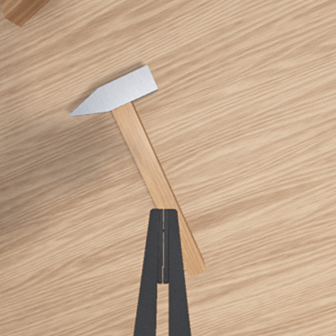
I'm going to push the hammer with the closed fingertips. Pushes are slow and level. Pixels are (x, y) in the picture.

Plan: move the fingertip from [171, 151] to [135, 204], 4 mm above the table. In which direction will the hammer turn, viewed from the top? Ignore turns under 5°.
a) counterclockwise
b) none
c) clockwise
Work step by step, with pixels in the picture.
In the picture, it goes mostly down.
The center of mass is at [125, 107].
The push's line passes right of the center of mass.
Pushing down, right of the center of mass, turns it clockwise.
Answer: c
